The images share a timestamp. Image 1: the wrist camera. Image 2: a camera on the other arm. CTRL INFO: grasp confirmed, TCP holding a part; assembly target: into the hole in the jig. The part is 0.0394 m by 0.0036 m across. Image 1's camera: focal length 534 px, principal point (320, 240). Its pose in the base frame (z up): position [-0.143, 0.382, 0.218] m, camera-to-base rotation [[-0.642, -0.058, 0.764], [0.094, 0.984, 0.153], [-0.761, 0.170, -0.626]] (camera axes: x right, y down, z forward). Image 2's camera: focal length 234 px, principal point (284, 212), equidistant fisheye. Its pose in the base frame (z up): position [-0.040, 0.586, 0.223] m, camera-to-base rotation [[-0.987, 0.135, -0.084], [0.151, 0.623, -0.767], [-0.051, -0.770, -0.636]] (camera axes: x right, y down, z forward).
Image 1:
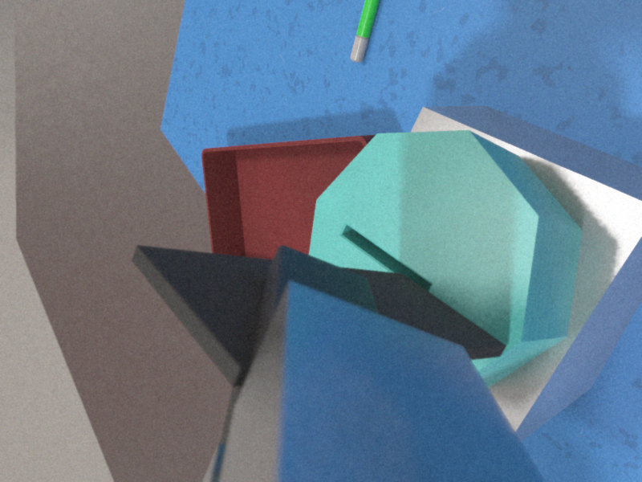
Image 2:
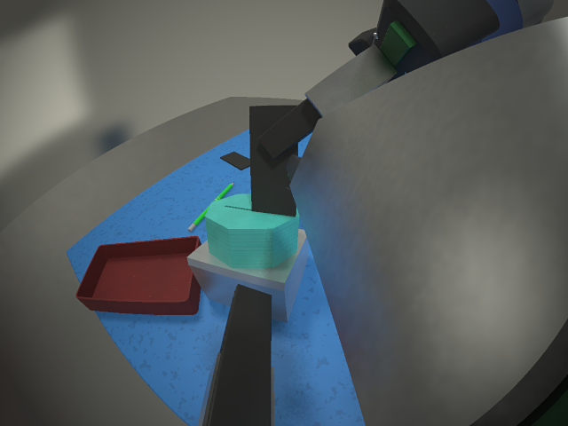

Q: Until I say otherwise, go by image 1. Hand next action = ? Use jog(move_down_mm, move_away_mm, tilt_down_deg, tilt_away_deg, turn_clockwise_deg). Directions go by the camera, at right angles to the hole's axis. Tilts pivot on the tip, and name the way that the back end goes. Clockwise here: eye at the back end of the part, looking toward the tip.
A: jog(-15.7, 24.9, 1, -1, 1)
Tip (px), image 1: (447, 311)
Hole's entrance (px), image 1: (382, 257)
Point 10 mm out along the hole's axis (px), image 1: (363, 255)
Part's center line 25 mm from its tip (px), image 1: (398, 310)
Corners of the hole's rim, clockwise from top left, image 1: (345, 224), (430, 284), (424, 295), (340, 234)
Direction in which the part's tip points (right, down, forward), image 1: [0.69, 0.11, 0.72]
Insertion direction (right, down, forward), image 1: [0.67, 0.09, 0.74]
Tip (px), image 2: (273, 213)
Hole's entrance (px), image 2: (243, 208)
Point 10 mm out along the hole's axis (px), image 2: (243, 198)
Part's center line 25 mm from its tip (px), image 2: (273, 185)
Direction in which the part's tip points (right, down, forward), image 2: [-0.01, 0.92, 0.38]
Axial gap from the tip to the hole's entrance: 0.7 mm
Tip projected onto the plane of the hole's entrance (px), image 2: (273, 213)
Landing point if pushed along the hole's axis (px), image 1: (449, 311)
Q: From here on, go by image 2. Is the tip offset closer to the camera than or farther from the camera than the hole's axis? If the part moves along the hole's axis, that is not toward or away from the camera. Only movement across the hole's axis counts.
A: Closer
